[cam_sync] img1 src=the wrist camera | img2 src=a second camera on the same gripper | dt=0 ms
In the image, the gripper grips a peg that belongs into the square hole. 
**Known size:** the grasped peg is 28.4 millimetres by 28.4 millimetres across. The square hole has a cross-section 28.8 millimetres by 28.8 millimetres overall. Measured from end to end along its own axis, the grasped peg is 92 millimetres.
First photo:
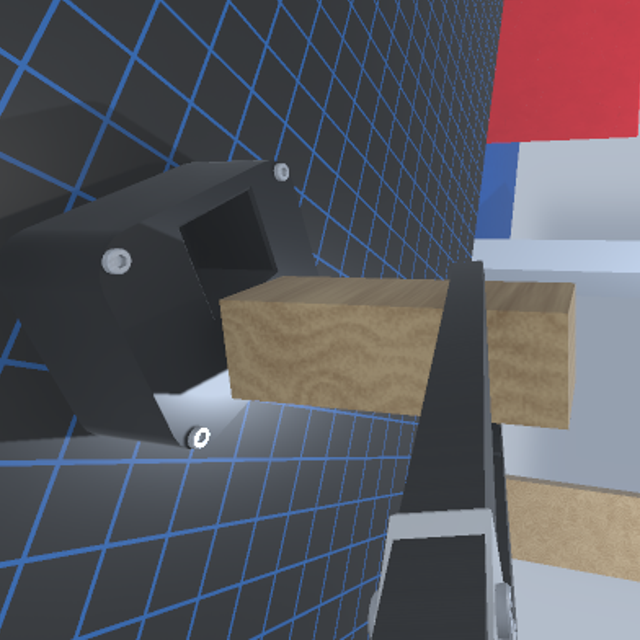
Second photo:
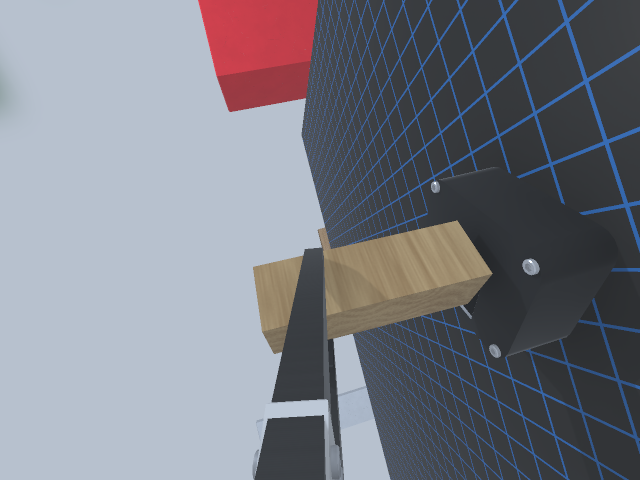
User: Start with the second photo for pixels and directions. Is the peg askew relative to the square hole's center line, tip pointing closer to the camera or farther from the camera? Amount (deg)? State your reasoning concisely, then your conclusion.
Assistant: If it were straight, the peg would be seen about 60° from end-on
It's seen about 61° from end-on
Its tail end leans 61 - 60 = 1° farther from the camera, so its tip points closer to the camera
So: Closer, 1°
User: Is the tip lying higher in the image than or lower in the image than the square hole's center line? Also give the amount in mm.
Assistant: Higher, 6.8 mm
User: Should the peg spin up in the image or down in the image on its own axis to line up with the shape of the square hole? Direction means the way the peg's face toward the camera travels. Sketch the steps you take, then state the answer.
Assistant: Across its tip, its midline runs from [448, 239] to [479, 290]
Matched to the square hole, that would run from [446, 244] to [481, 284]
So it's rolled about 16° down in the image
So: Up
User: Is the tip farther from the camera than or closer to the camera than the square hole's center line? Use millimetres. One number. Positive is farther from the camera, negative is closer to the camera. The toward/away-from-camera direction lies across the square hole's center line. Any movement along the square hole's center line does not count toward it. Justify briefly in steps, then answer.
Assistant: The second photo: tip at [462, 263], square hole at [458, 278]
The first photo: tip at [259, 332], square hole at [234, 251]
Let g be the gap along the axis, d the offset away from the second photo's camera, and s the offset downward in the second photo
s ≈ -6.8 mm
In the second photo it looks -4.2 mm out along the axis: 0.88 g + 0.48 d + 0.01 s = -4.2
In the first photo it looks 24.1 mm across the axis (down is positive): -0.98 d - 0.2 s = 24.1
Solving: g = 8.0 mm, d = -23.2 mm
So: -23.2
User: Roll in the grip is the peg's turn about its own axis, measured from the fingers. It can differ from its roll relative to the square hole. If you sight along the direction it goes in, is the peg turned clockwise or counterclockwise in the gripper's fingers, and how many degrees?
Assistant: Clockwise, 22 degrees
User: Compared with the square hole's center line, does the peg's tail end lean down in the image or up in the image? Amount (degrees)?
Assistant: Up, 2°
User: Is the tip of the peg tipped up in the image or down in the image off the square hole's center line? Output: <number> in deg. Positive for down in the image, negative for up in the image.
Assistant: 2
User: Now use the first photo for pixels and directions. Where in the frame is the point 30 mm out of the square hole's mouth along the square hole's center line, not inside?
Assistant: [321, 253]
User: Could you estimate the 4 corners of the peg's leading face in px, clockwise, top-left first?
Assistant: [219, 300], [283, 276], [291, 359], [231, 398]
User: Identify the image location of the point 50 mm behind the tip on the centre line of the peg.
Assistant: [416, 341]
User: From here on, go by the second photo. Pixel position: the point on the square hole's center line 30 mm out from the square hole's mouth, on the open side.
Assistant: [406, 293]
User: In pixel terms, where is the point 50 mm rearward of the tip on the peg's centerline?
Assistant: [358, 288]
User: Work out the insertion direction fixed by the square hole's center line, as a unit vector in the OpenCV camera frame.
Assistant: [0.96, -0.24, 0.13]
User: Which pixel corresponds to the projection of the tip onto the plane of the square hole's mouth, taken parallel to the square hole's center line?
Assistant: [478, 258]
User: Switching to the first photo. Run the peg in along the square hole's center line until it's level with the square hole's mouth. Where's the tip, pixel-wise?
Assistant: [236, 331]
